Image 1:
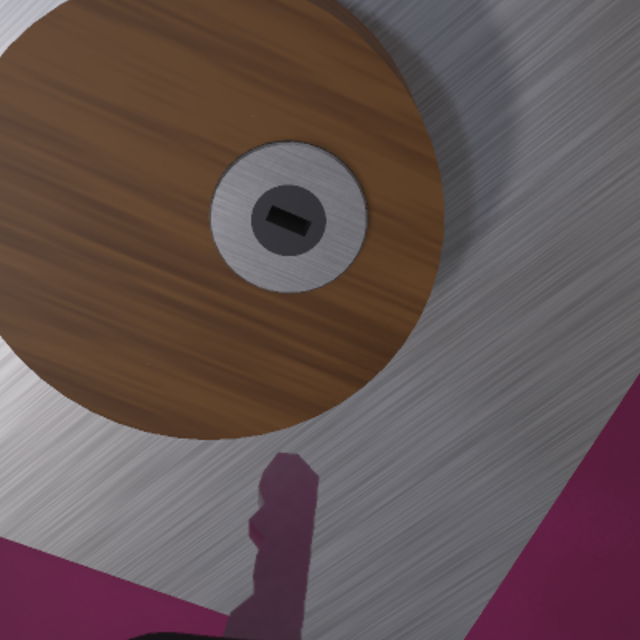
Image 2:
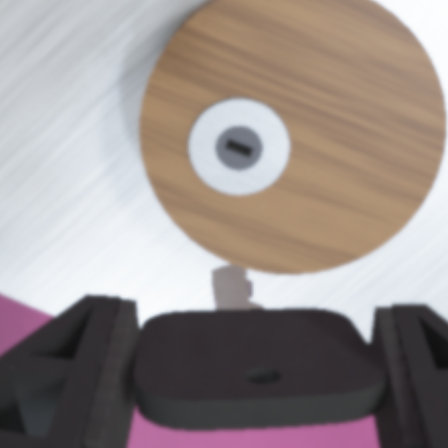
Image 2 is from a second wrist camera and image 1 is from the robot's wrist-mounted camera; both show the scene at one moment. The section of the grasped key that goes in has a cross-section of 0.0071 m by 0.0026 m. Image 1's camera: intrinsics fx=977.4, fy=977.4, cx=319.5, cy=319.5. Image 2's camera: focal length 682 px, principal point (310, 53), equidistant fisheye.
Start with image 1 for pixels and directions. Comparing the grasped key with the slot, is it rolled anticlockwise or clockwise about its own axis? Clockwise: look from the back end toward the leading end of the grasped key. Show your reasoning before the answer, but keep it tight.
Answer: Across its leading end, its midline runs from (277, 460) to (297, 462)
Matched to the slot, that would run from (278, 458) to (296, 465)
So it's rolled about 21° anticlockwise
Answer: anticlockwise

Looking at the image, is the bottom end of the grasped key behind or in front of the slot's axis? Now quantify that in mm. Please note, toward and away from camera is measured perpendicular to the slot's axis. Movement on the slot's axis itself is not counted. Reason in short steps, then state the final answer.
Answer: Image 1: leading end at (287, 461), slot at (288, 221)
Image 2: leading end at (230, 271), slot at (239, 148)
Let g be the gap along the axis, d the offset away from image 1's camera, and s the offset to the right in image 1
s ≈ 1.9 mm
In image 1 it looks 25.5 mm out along the axis: 0.32 g + 0.95 d - 0.02 s = 25.5
In image 2 it looks 21.1 mm out along the axis: 0.32 g - 0.95 d - 0.04 s = 21.1
Solving: g = 73.0 mm, d = 2.3 mm
Answer: behind, 2.3 mm

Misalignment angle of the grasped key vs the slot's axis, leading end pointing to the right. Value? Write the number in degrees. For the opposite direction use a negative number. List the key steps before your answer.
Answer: Leading end at (287, 461)
20 mm back along its center line: (263, 618)
If it were straight, that would be at (281, 585)
The difference has a component of 15.8 px to the left
At about 11.22 px/mm, that's 15.8 / 11.22 = 1.4 mm
Its back end leans asin(1.4 / 20) = 4° that way, so its leading end points to the right
Answer: 4

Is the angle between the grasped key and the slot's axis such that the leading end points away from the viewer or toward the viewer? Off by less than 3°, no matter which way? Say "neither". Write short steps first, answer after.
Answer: Leading end at (287, 461)
20 mm back along its center line: (263, 618)
If it were straight, that would be at (281, 585)
The difference has a component of 37.0 px away from the viewer
At about 8.87 px/mm, that's 37.0 / 8.87 = 4.2 mm
Its back end leans asin(4.2 / 20) = 12° that way, so its leading end points toward the viewer
Answer: toward
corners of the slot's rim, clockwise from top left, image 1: (272, 204), (311, 222), (304, 236), (265, 220)
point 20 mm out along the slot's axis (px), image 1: (285, 262)
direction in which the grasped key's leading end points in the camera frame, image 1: [0.08, -0.59, 0.80]
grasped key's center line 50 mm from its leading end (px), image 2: (268, 410)
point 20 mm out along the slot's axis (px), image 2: (239, 174)
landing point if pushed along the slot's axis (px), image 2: (232, 140)
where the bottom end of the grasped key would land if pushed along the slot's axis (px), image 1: (298, 232)

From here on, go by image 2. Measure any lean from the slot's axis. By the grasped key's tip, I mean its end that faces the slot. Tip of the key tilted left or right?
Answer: Left

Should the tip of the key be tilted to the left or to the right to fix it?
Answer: The tip should be tilted to the right.
